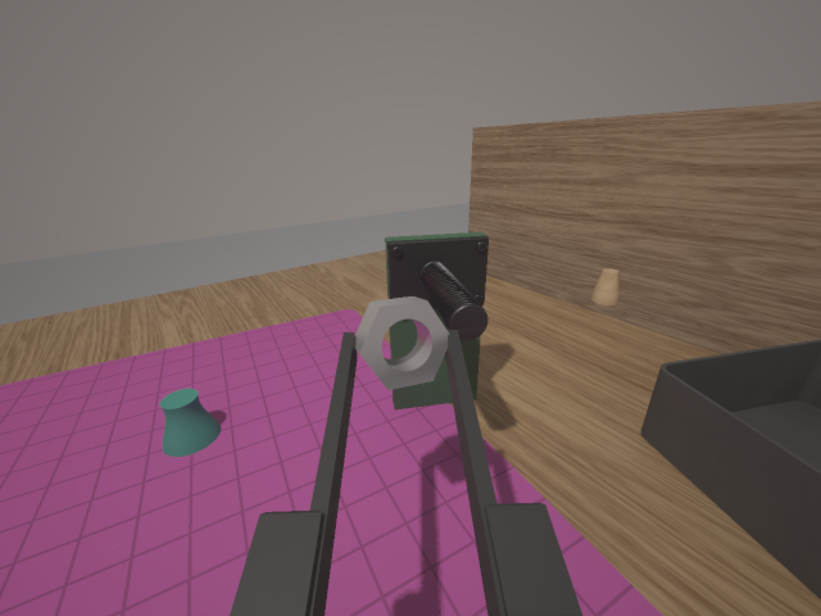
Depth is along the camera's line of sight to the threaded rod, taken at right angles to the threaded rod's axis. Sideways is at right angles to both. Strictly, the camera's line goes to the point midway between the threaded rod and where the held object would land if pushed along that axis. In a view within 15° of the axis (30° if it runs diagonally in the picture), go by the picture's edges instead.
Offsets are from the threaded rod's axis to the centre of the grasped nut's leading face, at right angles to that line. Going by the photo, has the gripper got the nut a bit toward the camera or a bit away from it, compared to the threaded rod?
A bit toward the camera, 19 mm.
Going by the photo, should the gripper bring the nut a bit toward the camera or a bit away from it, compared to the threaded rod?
A bit away from the camera, 19 mm.
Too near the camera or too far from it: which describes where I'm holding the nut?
Too near the camera.
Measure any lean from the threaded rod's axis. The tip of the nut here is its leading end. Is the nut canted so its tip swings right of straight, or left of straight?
Left
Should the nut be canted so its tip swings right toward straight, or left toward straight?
Right
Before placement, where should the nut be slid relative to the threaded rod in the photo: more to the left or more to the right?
It should be slid more to the right.
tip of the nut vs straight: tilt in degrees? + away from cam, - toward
+10°
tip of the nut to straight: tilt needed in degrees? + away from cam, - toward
-10°
